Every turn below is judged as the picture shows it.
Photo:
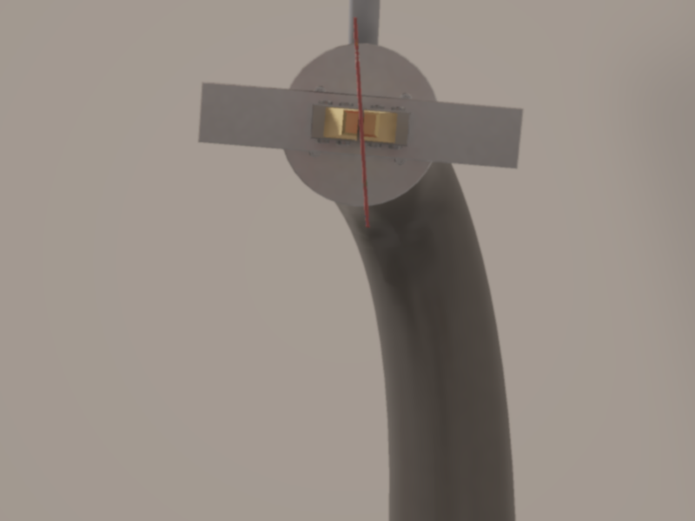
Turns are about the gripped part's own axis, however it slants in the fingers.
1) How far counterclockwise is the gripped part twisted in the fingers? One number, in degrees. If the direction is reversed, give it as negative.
8
